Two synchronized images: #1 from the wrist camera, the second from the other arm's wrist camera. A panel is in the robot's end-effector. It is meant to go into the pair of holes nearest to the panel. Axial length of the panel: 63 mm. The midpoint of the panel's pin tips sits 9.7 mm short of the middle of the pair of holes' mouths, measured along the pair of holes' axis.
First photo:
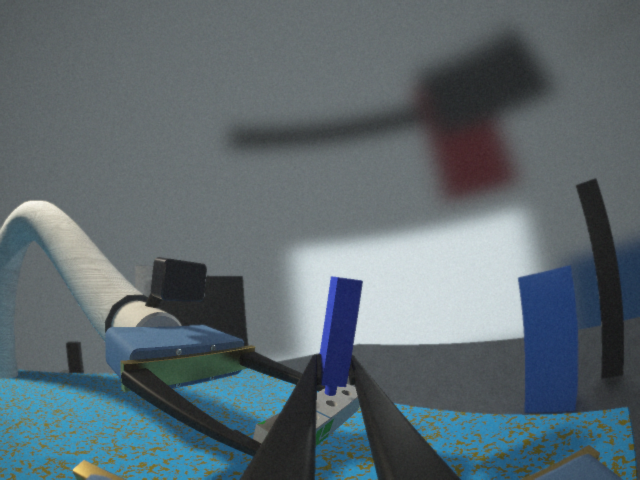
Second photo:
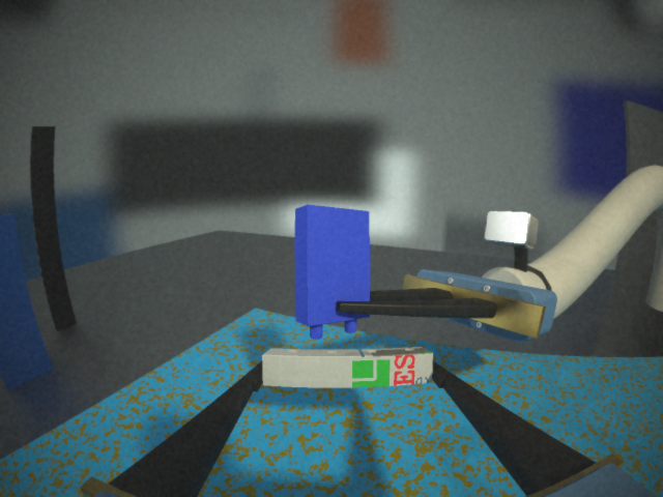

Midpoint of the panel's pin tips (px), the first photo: (328, 386)
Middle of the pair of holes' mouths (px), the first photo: (339, 397)
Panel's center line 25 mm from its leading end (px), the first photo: (335, 345)
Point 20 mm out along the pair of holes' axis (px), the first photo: (348, 369)
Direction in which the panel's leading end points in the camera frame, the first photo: [-0.14, 0.98, -0.12]
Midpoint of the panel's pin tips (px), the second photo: (334, 334)
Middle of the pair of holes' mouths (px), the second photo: (312, 351)
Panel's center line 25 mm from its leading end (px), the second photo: (333, 285)
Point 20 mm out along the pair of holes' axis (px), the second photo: (312, 314)
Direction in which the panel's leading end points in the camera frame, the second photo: [0.01, 1.00, -0.04]
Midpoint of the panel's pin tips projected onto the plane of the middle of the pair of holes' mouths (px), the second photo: (334, 353)
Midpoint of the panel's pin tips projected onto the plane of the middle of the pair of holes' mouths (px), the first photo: (324, 400)
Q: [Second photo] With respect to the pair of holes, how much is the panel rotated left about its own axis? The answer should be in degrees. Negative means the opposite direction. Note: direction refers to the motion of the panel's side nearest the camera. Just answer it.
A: -33
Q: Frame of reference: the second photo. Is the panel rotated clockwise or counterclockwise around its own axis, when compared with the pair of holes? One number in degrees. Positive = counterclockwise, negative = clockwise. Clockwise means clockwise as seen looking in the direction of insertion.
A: 33
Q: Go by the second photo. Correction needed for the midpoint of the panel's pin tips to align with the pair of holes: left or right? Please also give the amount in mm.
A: 11 mm left
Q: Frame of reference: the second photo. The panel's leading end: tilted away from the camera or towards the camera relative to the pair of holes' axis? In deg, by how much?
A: 8° away
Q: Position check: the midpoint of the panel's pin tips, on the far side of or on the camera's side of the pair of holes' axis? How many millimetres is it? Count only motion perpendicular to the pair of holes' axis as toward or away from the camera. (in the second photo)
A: 5 mm to the camera's side
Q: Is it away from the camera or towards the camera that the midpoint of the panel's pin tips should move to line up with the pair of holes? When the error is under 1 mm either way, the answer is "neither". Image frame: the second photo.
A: Away
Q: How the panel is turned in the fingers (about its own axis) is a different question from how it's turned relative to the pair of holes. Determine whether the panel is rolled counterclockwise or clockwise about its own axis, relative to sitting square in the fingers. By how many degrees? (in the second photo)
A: 3° counterclockwise
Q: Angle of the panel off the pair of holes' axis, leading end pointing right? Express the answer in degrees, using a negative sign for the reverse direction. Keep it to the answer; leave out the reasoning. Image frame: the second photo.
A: 1
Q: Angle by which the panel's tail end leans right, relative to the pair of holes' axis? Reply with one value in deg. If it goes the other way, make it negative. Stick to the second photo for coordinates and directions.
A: -1
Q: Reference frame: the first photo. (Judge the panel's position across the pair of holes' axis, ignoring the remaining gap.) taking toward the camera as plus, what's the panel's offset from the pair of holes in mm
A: +9 mm
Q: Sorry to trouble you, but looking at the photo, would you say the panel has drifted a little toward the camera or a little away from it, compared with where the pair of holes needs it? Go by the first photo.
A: toward
